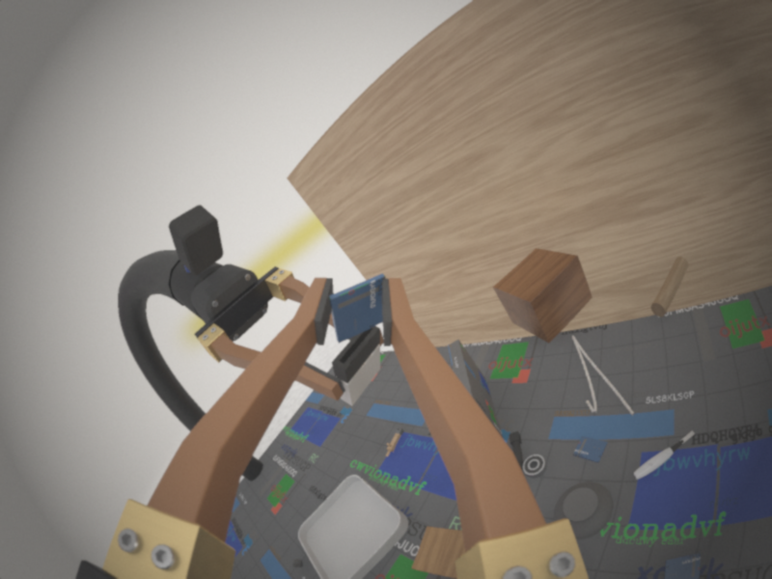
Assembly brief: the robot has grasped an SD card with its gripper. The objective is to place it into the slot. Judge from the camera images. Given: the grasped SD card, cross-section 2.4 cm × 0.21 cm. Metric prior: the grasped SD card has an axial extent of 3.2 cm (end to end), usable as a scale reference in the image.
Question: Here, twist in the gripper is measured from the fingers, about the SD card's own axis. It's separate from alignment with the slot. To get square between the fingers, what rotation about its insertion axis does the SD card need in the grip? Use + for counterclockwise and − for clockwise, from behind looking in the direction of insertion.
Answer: -30°
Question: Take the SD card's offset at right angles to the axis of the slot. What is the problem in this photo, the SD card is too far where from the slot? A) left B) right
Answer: B
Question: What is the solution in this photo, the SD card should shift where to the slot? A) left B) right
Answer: A
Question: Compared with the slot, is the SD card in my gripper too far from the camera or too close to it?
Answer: It's too far from the camera.
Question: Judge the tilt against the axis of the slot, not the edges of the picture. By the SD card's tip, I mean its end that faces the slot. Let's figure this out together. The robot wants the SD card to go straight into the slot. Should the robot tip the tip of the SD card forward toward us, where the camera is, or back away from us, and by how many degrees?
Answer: Forward toward us, 5 degrees.
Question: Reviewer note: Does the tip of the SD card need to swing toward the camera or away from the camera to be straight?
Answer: The tip needs to swing 5° toward the camera.
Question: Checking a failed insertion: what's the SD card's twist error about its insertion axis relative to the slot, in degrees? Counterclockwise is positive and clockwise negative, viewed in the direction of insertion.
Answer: -27°
